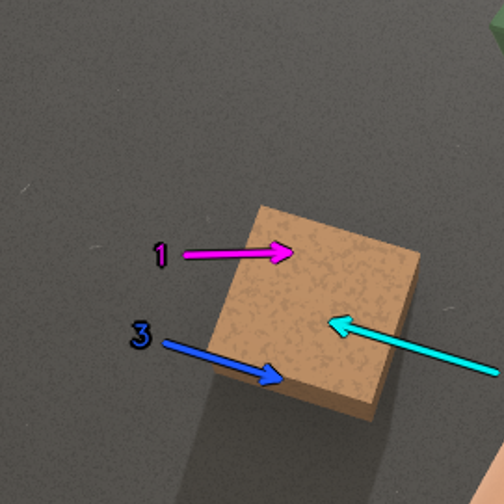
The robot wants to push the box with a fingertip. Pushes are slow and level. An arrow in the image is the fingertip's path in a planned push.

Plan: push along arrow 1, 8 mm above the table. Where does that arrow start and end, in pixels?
From (186, 255) to (288, 252)

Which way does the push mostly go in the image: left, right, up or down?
right

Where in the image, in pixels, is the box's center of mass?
(316, 313)

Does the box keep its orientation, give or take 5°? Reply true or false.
false
